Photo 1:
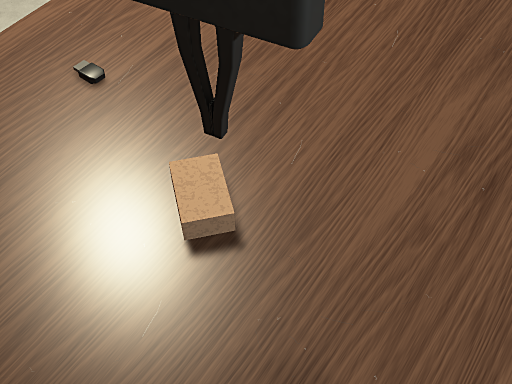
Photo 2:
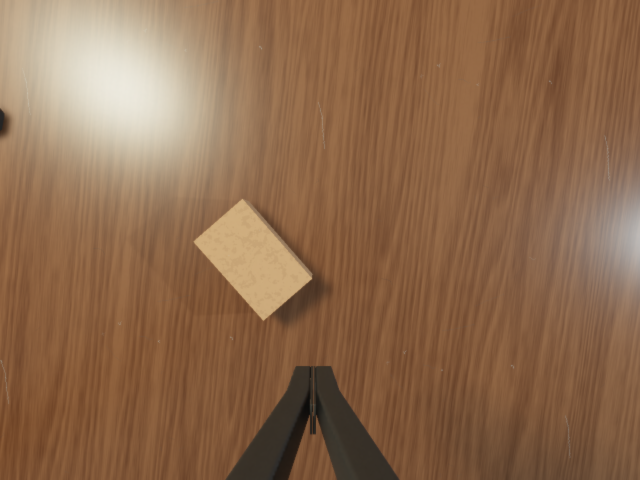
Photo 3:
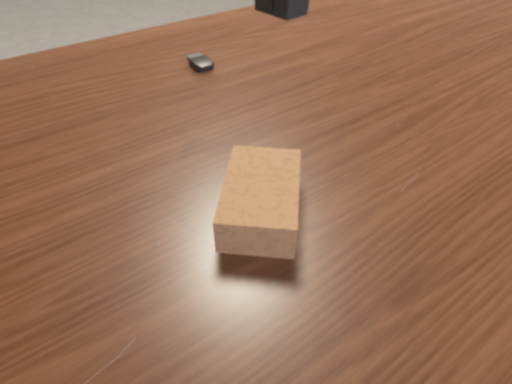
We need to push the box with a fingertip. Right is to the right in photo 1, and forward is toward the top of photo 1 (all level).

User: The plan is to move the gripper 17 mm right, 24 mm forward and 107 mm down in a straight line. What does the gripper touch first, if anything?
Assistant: Nothing
